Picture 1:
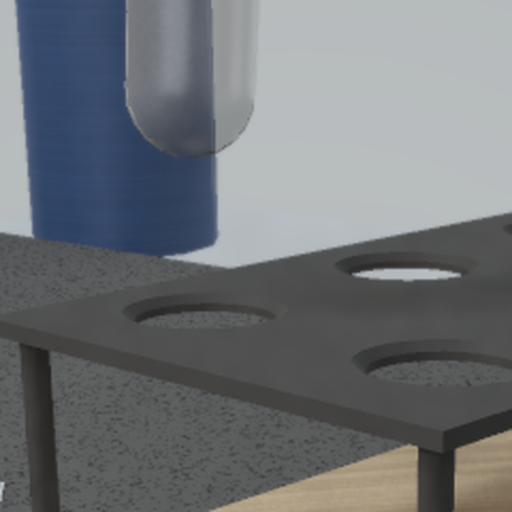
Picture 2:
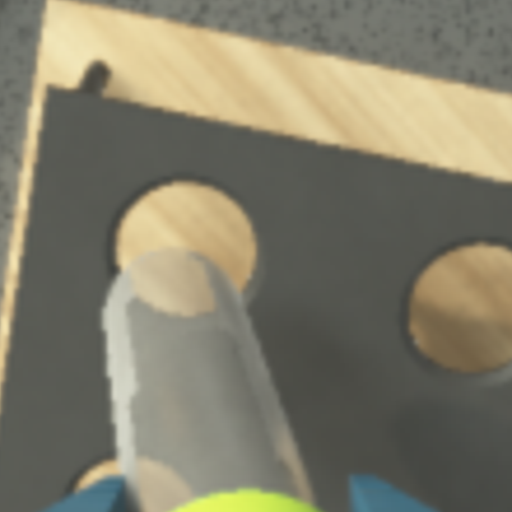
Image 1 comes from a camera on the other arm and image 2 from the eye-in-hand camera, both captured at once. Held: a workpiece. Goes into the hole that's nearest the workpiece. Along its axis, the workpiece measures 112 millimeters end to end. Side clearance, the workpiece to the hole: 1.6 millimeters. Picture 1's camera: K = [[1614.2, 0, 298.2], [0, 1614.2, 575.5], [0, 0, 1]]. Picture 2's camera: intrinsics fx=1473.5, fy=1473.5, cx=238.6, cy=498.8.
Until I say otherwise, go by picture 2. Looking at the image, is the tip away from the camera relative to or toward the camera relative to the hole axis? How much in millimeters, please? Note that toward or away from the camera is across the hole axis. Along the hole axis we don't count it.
1 mm toward

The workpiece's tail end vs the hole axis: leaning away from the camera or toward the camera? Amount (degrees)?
1° toward

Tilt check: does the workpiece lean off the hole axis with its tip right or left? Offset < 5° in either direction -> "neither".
Left

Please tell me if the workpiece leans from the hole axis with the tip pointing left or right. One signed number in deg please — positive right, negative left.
-6

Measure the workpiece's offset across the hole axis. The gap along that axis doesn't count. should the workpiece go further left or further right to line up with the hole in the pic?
further right

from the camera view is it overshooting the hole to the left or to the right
to the left
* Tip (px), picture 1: (189, 157)
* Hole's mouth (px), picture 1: (204, 309)
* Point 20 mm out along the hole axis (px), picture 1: (200, 189)
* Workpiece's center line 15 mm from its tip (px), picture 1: (191, 60)
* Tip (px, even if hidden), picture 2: (169, 297)
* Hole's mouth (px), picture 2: (186, 255)
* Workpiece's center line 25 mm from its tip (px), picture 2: (182, 351)
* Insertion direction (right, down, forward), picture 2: [0.00, -0.44, 0.90]
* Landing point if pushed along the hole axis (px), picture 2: (175, 250)
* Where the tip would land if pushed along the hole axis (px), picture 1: (194, 311)

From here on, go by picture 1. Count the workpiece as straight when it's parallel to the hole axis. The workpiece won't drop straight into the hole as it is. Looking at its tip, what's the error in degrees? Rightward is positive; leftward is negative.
-3°
